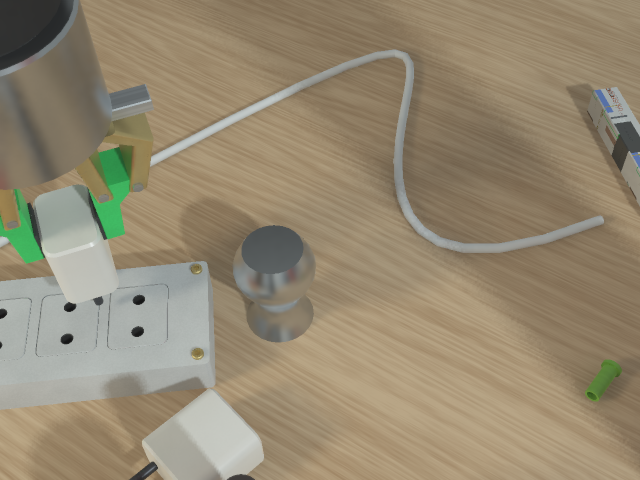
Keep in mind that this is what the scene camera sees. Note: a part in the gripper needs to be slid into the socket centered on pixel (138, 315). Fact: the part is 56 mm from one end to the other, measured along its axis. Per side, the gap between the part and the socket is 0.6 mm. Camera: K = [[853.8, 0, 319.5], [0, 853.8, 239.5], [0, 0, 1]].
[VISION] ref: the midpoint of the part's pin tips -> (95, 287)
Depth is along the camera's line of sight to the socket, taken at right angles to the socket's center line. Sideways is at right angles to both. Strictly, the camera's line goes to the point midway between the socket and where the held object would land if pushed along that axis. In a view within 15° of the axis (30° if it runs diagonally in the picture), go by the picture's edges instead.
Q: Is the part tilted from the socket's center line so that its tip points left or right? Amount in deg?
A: 1° right
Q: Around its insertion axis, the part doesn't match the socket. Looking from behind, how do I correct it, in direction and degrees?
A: Clockwise by 14°
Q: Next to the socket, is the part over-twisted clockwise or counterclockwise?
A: counterclockwise
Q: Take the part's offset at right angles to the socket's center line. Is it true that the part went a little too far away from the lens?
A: Yes
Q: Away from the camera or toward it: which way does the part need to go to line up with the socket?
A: toward
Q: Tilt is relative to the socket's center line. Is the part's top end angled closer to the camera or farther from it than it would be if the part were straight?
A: It's angled closer to the camera.
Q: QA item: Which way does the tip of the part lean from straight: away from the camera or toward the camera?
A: The tip leans 3° away from the camera.
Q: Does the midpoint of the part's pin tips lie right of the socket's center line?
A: no
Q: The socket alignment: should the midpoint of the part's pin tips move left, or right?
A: right
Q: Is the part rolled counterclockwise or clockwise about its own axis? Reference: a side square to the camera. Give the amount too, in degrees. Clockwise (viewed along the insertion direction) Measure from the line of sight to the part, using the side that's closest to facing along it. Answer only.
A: 7° clockwise
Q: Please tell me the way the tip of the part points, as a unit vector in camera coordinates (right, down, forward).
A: [0.02, 0.59, 0.81]
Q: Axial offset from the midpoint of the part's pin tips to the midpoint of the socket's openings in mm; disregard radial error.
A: 6.5 mm
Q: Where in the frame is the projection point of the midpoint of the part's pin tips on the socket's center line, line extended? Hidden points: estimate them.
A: (135, 308)
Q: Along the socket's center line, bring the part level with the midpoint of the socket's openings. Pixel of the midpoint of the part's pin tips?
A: (98, 294)
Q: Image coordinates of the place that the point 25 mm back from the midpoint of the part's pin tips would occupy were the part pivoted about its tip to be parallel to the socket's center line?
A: (83, 256)
